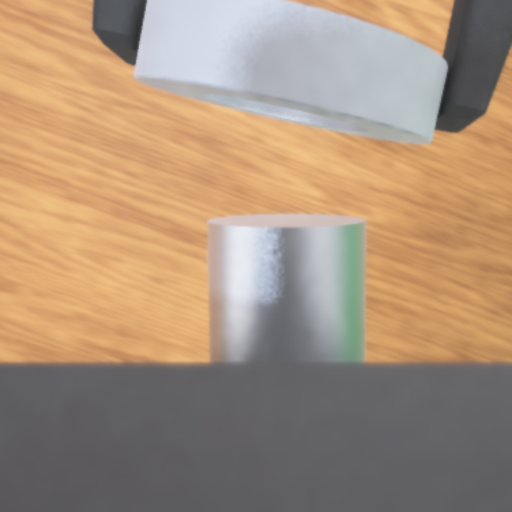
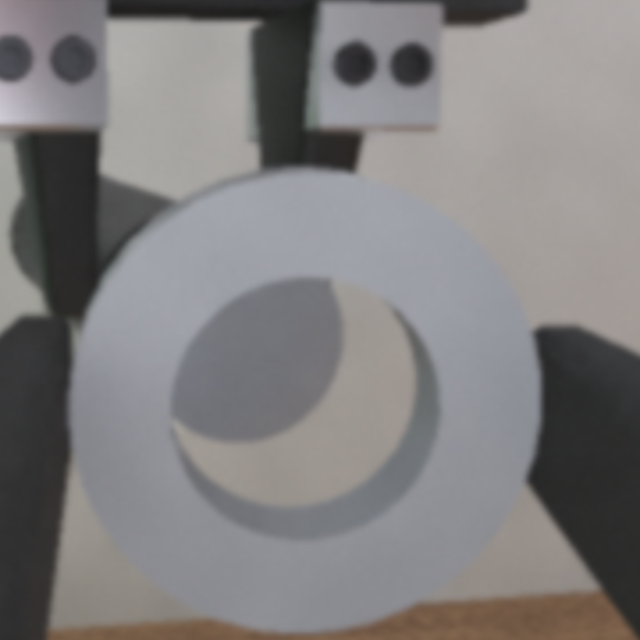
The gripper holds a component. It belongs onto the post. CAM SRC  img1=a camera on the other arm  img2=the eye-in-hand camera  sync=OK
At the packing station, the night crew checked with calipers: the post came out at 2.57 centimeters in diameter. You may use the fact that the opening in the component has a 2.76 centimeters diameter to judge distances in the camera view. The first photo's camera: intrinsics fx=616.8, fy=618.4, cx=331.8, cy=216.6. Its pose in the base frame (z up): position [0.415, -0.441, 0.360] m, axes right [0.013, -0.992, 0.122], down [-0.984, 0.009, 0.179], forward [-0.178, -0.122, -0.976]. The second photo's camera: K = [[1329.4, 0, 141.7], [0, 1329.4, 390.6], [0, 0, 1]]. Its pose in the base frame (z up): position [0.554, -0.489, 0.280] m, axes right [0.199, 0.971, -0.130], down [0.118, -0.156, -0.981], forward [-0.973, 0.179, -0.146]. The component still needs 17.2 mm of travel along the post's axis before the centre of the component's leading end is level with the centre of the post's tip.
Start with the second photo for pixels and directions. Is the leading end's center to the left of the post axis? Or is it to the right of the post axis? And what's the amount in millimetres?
0 mm

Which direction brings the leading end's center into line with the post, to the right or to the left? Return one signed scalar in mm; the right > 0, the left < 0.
0

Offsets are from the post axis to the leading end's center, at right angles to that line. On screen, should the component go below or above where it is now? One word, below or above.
above

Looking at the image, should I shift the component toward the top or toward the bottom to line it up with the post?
Shift it toward the top of the image.

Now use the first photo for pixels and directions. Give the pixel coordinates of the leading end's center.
(285, 113)

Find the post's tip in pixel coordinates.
(287, 219)

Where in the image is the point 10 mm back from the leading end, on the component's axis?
(298, 52)

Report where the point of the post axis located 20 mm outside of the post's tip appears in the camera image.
(286, 95)

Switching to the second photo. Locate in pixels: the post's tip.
(244, 342)

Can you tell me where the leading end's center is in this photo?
(291, 387)

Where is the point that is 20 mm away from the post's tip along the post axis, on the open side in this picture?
(297, 375)

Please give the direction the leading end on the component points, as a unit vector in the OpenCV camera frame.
[-0.01, -0.21, 0.98]

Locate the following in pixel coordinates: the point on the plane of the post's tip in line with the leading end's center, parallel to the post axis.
(247, 357)

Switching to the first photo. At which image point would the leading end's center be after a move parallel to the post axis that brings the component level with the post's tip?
(286, 218)

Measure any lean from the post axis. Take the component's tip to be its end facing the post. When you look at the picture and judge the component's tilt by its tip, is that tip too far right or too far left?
The tip is too far left.

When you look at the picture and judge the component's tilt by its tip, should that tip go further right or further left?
The tip should go further right.
